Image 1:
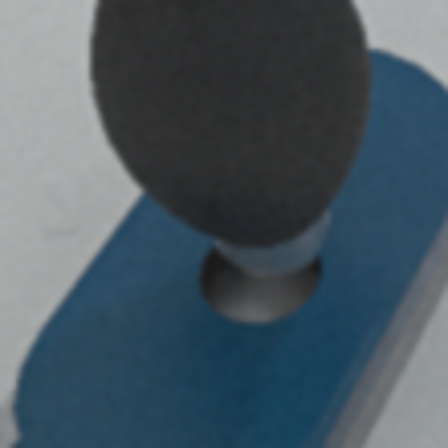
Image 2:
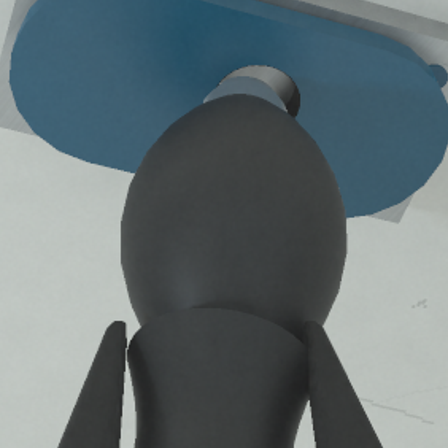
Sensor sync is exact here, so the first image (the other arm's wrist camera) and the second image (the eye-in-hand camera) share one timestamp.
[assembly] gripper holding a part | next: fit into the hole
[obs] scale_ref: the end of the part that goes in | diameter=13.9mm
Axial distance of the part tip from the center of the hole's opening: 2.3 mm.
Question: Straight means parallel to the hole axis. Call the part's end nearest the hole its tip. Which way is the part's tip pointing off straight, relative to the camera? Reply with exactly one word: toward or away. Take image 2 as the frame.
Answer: toward
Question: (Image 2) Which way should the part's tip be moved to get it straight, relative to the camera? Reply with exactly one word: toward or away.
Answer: away
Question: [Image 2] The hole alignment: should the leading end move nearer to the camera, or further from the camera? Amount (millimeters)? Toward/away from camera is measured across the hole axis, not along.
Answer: further, 2.3 mm
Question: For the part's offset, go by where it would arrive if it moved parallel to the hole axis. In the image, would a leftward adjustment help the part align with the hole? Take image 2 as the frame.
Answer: No
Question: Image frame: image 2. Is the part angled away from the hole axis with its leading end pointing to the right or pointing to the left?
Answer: right
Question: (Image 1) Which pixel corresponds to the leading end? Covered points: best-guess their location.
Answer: (278, 247)
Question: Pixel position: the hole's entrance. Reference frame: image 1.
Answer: (260, 271)
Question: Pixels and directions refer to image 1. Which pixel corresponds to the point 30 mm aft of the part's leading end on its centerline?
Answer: (225, 43)
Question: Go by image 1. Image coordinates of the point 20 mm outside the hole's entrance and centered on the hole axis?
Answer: (243, 157)
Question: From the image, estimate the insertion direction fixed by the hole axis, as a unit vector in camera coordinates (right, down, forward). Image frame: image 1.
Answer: [0.04, 0.77, 0.64]
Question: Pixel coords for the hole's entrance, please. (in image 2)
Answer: (256, 102)
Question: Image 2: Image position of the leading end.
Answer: (245, 100)
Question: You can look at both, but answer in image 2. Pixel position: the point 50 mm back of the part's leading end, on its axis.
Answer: (217, 397)
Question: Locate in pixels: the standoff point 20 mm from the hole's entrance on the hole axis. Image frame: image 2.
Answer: (267, 182)
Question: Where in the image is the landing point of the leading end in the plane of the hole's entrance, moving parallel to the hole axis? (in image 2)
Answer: (244, 92)
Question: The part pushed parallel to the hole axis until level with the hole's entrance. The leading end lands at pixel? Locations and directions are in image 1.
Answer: (280, 259)
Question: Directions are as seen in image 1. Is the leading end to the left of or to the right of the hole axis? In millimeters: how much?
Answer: right, 2.6 mm
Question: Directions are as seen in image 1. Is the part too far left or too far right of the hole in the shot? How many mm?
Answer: Right, 2.6 mm
